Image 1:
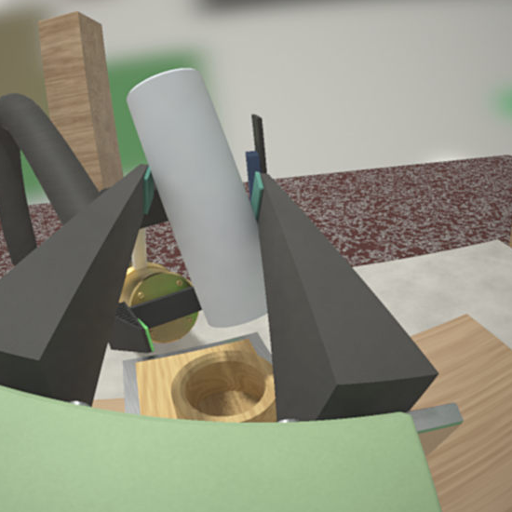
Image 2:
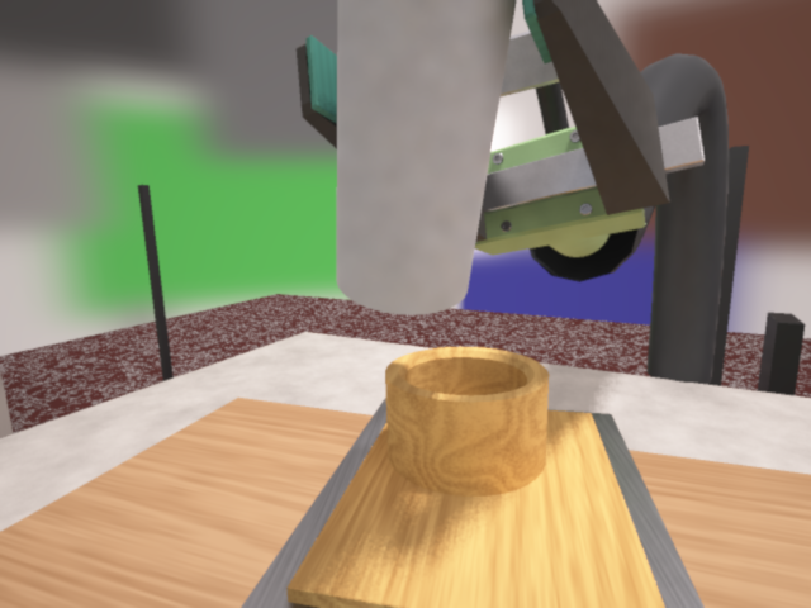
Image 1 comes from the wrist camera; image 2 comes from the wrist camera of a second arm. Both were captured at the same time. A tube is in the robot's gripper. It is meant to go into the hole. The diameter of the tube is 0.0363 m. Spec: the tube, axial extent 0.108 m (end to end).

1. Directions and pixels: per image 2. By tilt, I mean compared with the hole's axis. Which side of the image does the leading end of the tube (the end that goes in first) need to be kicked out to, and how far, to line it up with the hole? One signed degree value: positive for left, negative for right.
-7°

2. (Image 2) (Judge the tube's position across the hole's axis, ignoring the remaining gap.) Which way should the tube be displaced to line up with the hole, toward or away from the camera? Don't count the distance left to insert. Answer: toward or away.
away

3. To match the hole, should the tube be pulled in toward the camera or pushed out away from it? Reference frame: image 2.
Pushed out

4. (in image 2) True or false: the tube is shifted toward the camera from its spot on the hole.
True

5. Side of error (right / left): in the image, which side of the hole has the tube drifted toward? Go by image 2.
Left

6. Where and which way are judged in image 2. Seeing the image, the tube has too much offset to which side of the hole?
The left

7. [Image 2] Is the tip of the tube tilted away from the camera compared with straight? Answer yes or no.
yes
